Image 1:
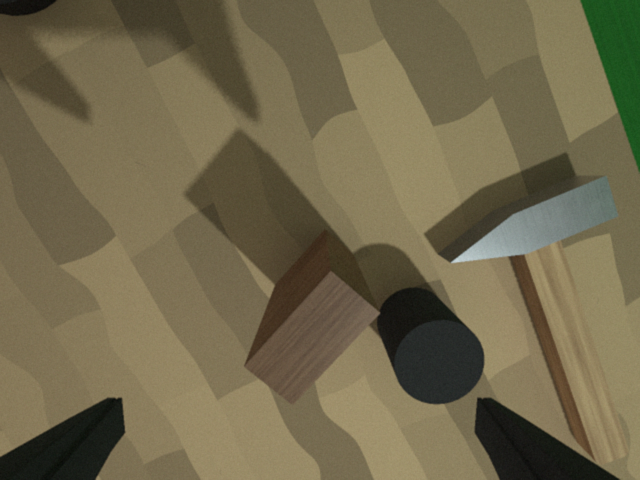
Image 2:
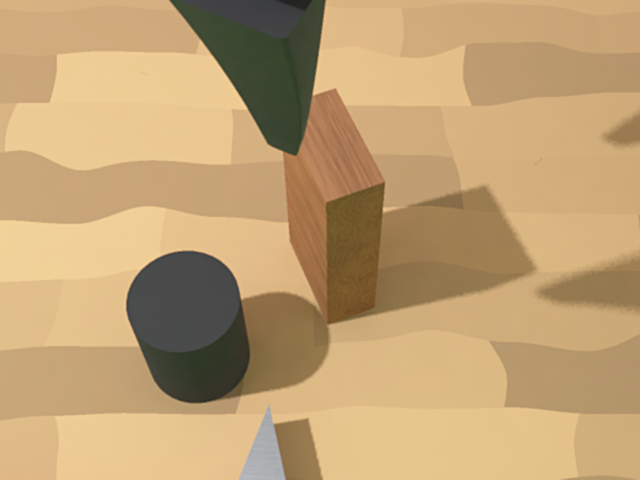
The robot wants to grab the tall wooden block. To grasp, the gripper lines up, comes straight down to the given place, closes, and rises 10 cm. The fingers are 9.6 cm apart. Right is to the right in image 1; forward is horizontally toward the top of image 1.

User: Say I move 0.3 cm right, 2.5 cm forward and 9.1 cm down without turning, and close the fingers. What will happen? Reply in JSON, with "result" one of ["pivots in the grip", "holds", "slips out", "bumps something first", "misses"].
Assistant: {"result": "slips out"}

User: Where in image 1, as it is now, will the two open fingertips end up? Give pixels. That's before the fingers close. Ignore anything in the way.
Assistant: (217, 254) and (409, 255)
